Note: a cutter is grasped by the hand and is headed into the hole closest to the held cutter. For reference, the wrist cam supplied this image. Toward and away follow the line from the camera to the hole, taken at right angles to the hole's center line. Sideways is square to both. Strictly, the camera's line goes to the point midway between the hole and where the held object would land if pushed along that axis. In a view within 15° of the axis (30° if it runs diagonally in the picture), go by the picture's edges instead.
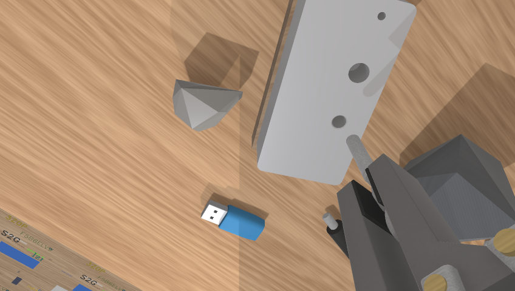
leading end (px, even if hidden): (352, 139)
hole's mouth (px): (339, 122)
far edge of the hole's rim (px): (341, 127)
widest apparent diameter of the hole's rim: 14 px
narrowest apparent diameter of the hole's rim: 12 px
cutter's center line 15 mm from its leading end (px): (363, 160)
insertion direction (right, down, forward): [-0.01, -0.51, 0.86]
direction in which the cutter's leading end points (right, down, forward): [-0.03, -0.49, 0.87]
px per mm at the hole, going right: 2.4
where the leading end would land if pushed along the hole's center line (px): (342, 117)
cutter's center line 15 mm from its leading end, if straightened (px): (362, 161)
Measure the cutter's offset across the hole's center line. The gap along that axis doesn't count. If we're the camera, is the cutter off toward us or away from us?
toward us
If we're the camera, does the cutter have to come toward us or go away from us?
away from us
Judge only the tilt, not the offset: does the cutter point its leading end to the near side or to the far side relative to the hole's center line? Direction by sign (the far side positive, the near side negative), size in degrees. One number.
+0.8
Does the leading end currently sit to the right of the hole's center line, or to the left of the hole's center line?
right
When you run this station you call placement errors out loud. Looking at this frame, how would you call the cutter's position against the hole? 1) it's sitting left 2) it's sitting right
2
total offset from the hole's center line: 3 mm
